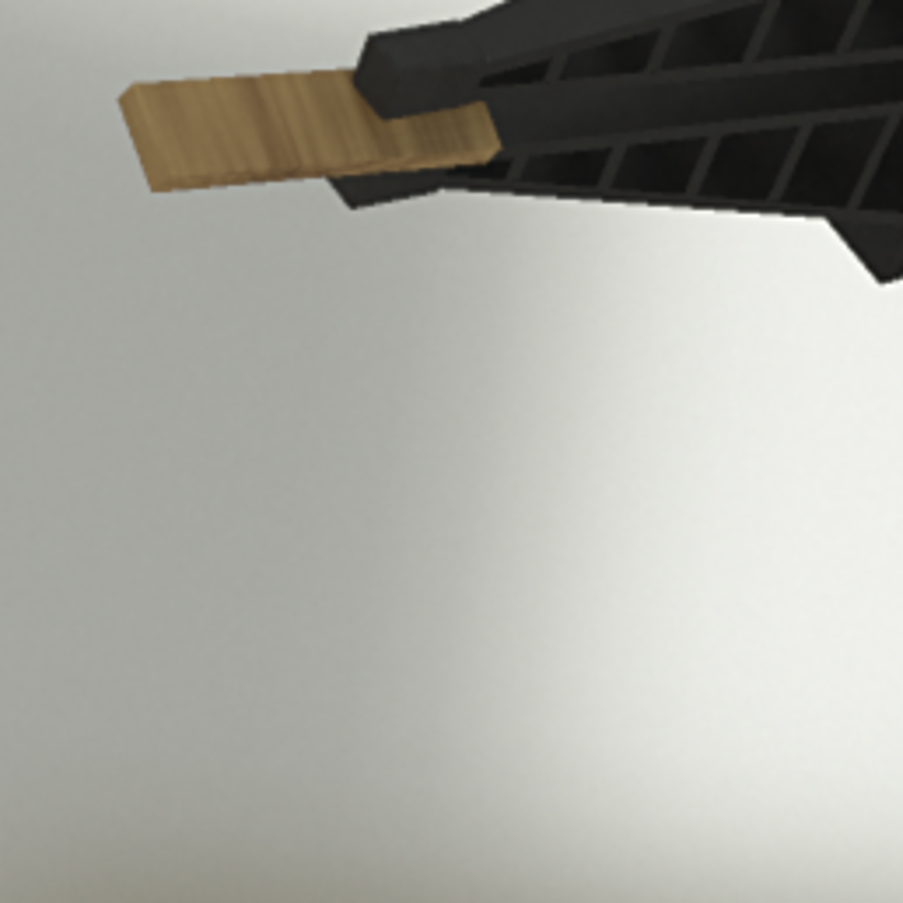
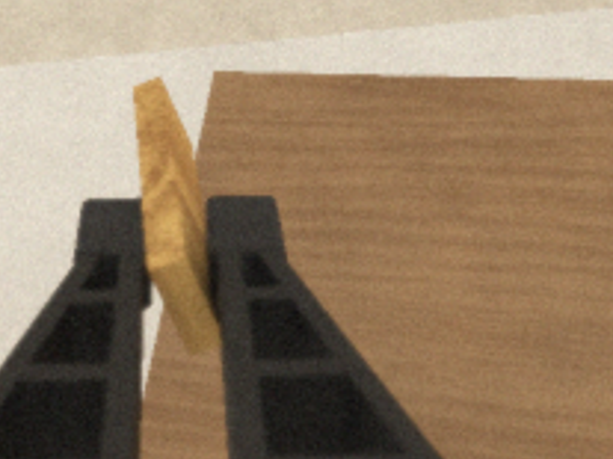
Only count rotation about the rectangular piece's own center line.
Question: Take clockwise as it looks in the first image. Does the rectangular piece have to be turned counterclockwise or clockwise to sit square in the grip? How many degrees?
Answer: counterclockwise, 21°
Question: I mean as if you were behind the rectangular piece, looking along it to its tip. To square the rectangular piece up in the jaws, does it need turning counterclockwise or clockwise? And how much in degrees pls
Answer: clockwise, 21°
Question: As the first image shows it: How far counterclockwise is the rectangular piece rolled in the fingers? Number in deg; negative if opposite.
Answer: -21
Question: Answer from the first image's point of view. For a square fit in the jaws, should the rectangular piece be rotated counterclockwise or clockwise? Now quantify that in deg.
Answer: counterclockwise, 21°
